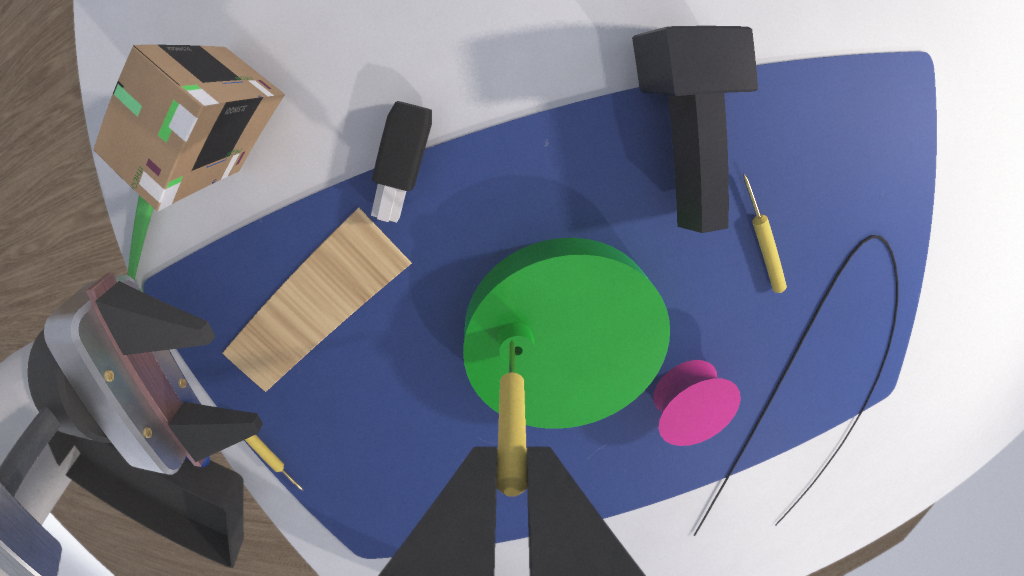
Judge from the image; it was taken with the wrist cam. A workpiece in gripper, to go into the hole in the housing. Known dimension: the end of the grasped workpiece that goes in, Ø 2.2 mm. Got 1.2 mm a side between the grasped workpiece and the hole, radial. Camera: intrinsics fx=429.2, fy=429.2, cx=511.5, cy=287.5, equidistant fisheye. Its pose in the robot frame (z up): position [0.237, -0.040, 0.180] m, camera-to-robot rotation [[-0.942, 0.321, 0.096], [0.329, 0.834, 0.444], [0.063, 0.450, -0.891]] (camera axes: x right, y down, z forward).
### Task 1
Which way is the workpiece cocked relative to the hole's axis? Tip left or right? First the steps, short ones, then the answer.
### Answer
Tip at (511, 339)
50 mm back along its center line: (511, 427)
If it were straight, that would be at (522, 427)
The difference has a component of 10.0 px left
At about 3.2 px/mm, that's 10.0 / 3.2 = 3.1 mm
Its tail end leans asin(3.1 / 50) = 4° that way, so its tip points right
Answer: right
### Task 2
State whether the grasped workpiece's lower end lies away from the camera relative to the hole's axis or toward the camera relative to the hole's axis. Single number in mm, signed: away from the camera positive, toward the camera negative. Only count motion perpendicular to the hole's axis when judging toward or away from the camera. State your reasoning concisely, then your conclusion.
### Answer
Tip at (511, 339), hole at (517, 350)
Gap along the axis ≈ 3.0 mm
Pushed straight in, it lands at (511, 335)
Its miss has a component of 15.7 px toward the camera
Scale that way ≈ 1.97 px/mm
Offset = 15.7 / 1.97 = 8.0 mm
Answer: -8.0
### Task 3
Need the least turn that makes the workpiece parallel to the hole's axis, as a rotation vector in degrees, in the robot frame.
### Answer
[-1, -3, 0]
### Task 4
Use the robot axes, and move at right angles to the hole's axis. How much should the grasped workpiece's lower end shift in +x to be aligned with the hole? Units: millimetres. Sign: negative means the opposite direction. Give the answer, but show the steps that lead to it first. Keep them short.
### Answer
Move right ≈ 1.6 mm, along [-0.97, 0.23, 0.00]
Move away from the camera ≈ 8.0 mm, along [0.23, 0.97, 0.00]
x: 1.6 × -0.97 + 8.0 × 0.23 = 0.3 mm
Answer: 0.3
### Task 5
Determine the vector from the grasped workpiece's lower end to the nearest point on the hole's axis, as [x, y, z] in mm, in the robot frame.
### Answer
[0.3, 8.1, 0.0]
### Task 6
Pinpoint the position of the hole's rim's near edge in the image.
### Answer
(516, 346)
